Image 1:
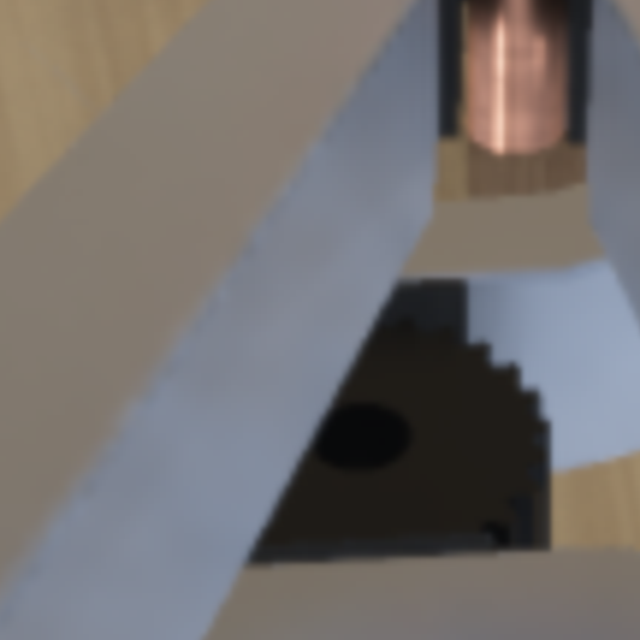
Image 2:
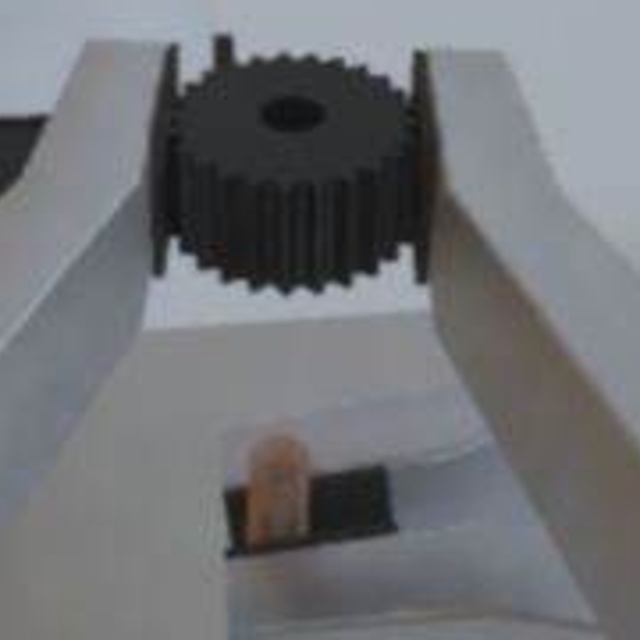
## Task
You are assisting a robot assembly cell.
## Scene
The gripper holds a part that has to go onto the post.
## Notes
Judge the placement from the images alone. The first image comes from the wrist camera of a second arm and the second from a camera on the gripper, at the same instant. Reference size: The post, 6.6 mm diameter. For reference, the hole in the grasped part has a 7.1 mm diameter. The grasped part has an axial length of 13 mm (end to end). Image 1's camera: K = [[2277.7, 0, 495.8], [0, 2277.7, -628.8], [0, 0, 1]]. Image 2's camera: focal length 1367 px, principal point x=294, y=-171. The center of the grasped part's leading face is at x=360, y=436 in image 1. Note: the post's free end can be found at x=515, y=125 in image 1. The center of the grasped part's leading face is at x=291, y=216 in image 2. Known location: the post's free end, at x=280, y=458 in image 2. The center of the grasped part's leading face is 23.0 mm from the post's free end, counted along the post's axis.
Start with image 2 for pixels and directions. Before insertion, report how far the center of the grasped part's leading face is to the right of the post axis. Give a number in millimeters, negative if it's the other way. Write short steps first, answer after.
Leading end at x=291, y=216, post at x=280, y=458
Gap along the axis ≈ 23.0 mm
Pushed straight on, it lands at x=287, y=387
Its miss has a component of 5.3 px to the right
Scale that way ≈ 9.07 px/mm
Offset = 5.3 / 9.07 = 0.6 mm
=> 0.6

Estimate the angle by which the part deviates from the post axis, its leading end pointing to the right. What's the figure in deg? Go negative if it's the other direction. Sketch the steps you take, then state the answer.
Leading end at x=291, y=216
10 mm back along its center line: x=292, y=136
If it were straight, that would be at x=294, y=135
The difference has a component of 1.9 px to the left
At about 9.45 px/mm, that's 1.9 / 9.45 = 0.2 mm
Its rear end leans asin(0.2 / 10) = 1° that way, so its leading end points to the right
=> 1

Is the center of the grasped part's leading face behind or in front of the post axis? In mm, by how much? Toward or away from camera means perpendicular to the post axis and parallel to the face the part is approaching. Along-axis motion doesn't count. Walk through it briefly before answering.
Image 2: leading end at x=291, y=216, post at x=280, y=458
Image 1: leading end at x=360, y=436, post at x=515, y=125
Let g be the gap along the axis, d the offset away from image 2's camera, and s the offset to the right in image 2
s ≈ 0.6 mm
In image 2 it looks 23.8 mm out along the axis: 0.72 g + 0.7 d = 23.8
In image 1 it looks -10.4 mm across the axis (right is positive): -1.0 d + 0.08 s = -10.4
Solving: g = 22.9 mm, d = 10.4 mm
=> behind, 10.4 mm
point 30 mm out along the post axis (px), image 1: x=510, y=512
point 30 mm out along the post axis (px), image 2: x=286, y=219
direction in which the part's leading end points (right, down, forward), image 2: [0.00, 0.94, 0.34]
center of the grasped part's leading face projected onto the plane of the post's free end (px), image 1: x=359, y=134

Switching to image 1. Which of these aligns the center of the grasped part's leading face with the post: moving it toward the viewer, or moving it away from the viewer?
away

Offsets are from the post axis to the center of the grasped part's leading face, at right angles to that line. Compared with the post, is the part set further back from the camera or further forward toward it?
Further forward
